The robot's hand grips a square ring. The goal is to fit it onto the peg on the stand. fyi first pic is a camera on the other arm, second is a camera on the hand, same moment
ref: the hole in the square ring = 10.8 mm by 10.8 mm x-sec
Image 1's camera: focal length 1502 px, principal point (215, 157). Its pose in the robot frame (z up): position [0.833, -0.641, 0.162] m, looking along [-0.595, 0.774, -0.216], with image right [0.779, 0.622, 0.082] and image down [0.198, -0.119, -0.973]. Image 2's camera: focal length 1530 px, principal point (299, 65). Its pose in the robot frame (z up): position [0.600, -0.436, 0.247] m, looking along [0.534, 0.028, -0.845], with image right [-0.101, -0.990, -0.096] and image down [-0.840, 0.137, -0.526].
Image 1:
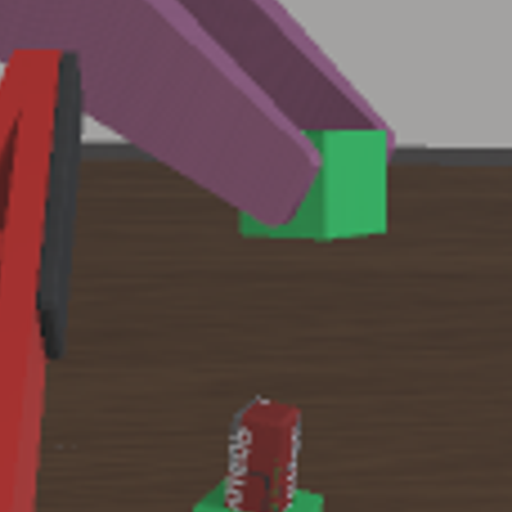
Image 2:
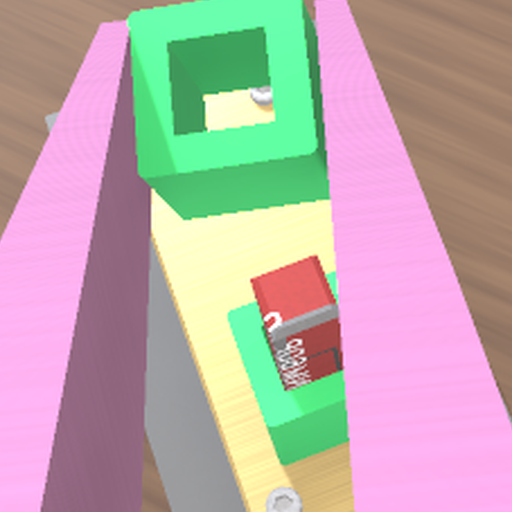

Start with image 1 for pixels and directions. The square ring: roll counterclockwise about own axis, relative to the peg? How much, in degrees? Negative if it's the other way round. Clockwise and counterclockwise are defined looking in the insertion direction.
-15.7
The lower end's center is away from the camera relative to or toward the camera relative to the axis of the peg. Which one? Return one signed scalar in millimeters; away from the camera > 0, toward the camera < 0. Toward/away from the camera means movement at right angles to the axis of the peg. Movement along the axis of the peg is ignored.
-2
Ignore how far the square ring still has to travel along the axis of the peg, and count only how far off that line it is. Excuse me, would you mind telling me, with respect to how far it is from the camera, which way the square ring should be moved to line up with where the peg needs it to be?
Farther from the camera
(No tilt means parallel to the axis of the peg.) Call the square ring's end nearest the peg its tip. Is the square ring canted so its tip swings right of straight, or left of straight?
Right
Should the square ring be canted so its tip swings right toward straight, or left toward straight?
Left
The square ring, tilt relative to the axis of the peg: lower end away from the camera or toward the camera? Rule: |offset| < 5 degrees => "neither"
Toward
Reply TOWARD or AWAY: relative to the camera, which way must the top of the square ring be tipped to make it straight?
TOWARD
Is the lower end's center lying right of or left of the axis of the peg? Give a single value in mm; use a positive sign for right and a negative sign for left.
5
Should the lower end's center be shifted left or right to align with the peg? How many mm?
Left, 5 mm
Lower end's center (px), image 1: (314, 233)
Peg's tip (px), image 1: (268, 409)
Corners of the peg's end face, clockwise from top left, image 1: (240, 410), (256, 397), (295, 407), (279, 420)
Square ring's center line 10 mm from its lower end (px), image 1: (313, 177)
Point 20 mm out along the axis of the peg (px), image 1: (277, 306)
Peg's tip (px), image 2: (294, 294)
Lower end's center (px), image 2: (252, 132)
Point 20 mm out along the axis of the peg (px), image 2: (278, 229)
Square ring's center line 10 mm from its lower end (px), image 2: (235, 105)
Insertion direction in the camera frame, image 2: [0.10, 0.53, 0.85]
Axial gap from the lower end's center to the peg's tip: 35 mm
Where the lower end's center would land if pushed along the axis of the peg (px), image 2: (284, 256)
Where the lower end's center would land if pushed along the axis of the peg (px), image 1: (295, 417)
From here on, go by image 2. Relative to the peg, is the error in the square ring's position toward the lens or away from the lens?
Away from the lens
